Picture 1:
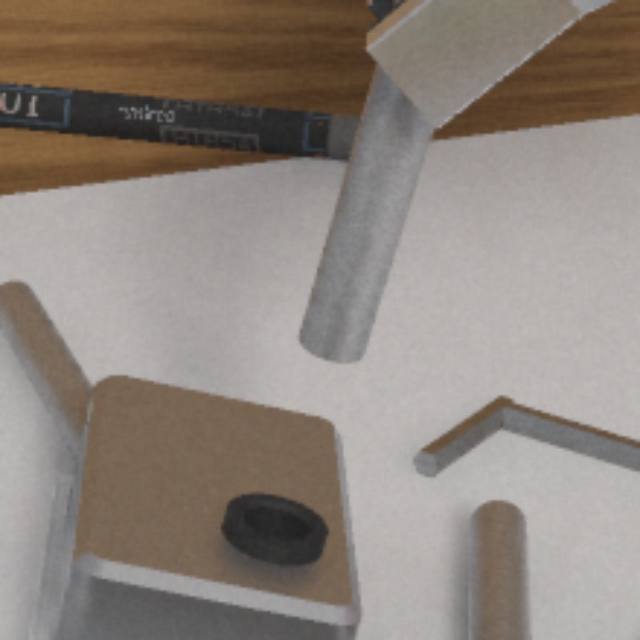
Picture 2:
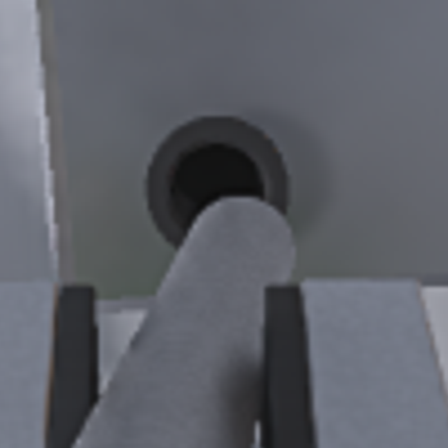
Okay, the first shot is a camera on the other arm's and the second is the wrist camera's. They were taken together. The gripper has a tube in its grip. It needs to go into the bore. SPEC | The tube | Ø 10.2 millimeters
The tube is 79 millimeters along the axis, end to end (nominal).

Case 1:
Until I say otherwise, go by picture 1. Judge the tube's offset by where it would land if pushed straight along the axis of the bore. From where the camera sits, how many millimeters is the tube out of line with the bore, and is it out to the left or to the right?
0.8 mm, to the right

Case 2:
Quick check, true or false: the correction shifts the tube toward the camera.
True

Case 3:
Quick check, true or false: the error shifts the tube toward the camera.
False

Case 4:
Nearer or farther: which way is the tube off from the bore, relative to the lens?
Farther

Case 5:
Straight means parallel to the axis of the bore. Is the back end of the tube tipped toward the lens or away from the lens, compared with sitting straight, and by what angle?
Toward the lens, 6.2°

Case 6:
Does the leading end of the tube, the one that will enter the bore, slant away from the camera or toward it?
away

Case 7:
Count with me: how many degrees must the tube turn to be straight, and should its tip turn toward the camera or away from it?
6.2 degrees, toward the camera.
